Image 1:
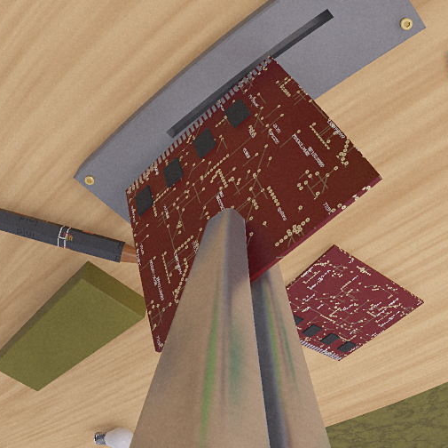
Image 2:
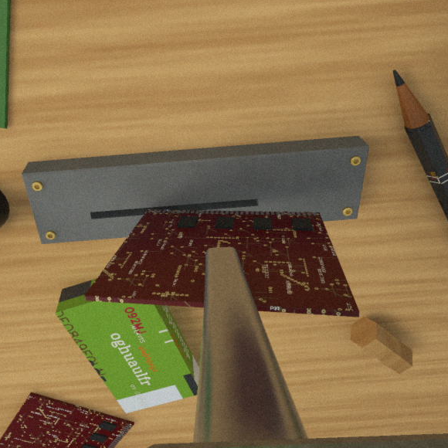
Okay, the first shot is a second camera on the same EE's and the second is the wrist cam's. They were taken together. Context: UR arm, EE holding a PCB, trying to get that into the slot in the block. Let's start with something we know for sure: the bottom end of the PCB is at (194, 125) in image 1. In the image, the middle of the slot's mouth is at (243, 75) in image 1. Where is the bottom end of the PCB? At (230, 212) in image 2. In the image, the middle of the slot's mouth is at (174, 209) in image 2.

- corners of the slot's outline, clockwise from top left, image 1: (165, 132), (327, 8), (333, 17), (172, 138)
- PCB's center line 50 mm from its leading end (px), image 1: (235, 220)
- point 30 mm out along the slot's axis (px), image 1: (240, 112)
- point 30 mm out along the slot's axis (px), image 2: (177, 255)
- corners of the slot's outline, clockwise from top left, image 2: (90, 212), (258, 198), (258, 205), (91, 219)
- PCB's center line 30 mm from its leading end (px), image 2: (224, 242)
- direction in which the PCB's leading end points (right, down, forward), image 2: [0.18, -0.25, 0.95]
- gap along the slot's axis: 0.007 m
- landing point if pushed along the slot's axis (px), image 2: (227, 202)
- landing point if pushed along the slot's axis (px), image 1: (196, 116)
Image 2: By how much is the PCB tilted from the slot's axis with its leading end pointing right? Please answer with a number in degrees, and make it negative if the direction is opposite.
10
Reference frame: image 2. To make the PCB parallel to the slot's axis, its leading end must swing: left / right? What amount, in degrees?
left, 10 degrees
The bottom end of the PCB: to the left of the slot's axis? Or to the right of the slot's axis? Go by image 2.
right
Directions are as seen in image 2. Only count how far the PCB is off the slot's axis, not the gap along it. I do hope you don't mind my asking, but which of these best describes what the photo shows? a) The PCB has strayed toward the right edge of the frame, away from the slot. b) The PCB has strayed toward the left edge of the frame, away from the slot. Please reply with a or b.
a
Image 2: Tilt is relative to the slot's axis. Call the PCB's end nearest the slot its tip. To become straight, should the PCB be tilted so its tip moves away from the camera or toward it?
It should be tilted so its tip moves toward the camera.
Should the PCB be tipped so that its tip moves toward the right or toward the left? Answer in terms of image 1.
Its tip should move toward the right.
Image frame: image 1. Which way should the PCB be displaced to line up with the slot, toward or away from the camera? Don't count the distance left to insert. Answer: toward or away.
toward
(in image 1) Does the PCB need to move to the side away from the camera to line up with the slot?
No
